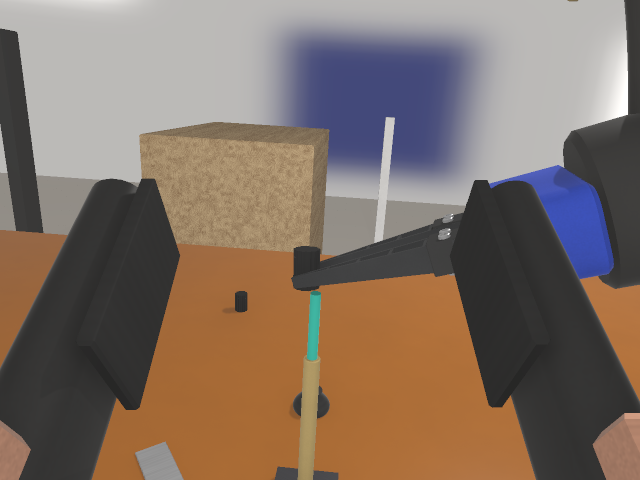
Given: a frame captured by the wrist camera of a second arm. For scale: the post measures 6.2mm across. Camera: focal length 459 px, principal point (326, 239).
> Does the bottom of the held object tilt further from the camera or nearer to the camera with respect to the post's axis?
nearer
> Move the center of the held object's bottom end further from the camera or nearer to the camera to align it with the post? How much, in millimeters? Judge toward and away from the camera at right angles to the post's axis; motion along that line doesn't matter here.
1.9 mm nearer
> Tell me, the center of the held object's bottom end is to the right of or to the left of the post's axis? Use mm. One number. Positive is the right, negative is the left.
-5.5
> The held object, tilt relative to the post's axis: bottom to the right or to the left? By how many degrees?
1.9° right
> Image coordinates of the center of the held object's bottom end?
(306, 287)
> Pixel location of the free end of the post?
(315, 293)
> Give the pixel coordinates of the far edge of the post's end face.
(315, 290)
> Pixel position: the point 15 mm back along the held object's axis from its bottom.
(306, 261)
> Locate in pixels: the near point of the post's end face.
(315, 295)
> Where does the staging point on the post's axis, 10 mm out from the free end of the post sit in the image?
(316, 276)
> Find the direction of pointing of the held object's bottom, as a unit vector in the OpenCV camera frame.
[-0.02, 0.98, 0.20]
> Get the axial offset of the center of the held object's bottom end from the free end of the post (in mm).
2.6
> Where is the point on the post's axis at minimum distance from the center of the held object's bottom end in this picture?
(316, 288)
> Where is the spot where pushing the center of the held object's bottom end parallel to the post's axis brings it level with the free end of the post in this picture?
(306, 291)
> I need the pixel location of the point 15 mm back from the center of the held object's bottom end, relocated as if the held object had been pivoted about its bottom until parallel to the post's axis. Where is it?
(307, 262)
